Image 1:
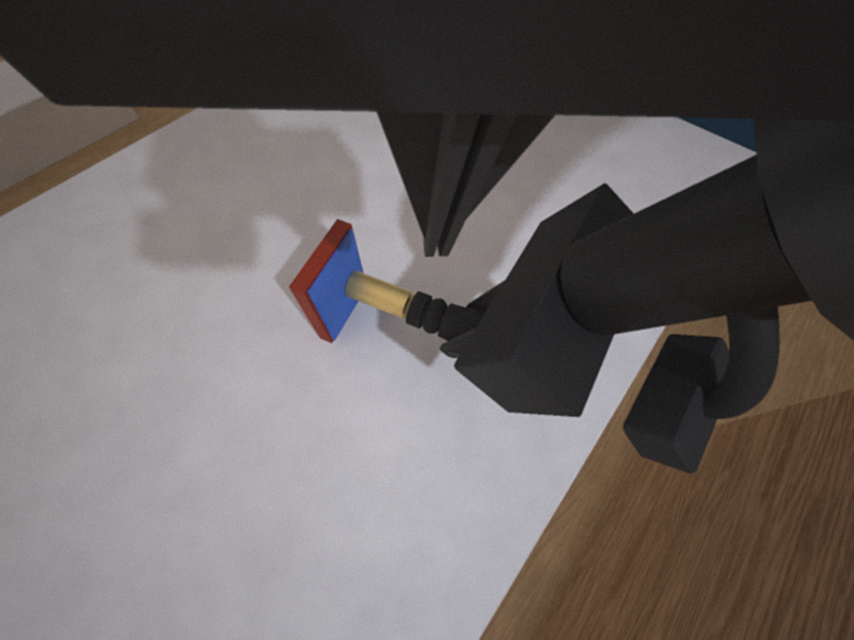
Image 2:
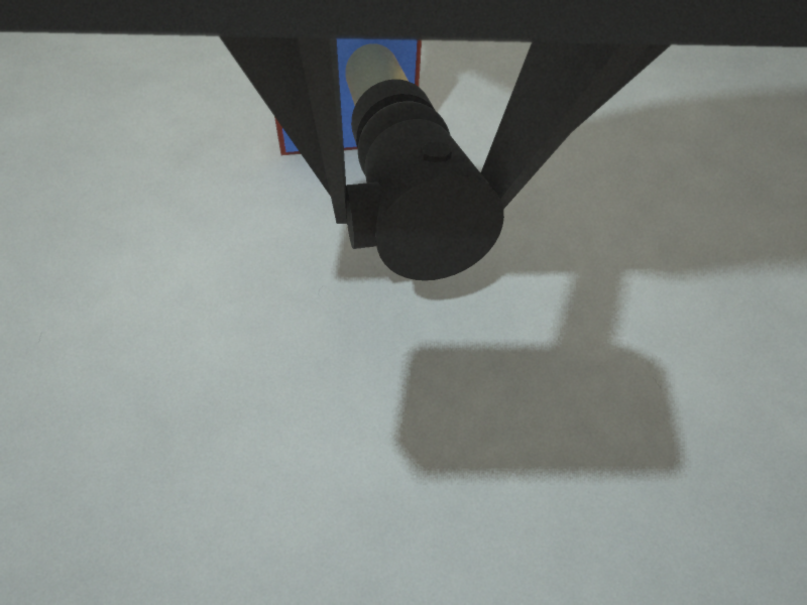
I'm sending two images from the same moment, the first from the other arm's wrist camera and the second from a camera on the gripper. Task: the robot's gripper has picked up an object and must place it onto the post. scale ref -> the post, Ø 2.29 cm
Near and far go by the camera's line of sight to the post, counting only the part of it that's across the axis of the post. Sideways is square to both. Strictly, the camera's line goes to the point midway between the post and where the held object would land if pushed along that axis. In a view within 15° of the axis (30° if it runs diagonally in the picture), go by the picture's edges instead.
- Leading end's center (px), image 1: (412,307)
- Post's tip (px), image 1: (409,306)
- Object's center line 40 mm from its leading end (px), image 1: (460,326)
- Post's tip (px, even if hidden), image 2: (398,133)
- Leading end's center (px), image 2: (392,121)
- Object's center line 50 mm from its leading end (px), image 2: (431,212)
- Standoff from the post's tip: 0.44 cm
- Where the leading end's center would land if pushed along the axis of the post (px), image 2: (389,115)
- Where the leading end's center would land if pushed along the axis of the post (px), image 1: (407,305)
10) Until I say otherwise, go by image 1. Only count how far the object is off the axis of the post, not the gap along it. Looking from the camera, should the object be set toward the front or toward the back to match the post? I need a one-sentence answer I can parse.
It should be set toward the back.
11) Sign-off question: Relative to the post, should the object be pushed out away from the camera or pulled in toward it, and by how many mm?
Out away from the camera, 7.7 mm
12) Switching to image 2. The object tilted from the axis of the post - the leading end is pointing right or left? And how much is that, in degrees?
0°
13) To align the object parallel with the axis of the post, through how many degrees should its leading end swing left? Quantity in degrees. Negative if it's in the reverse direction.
0
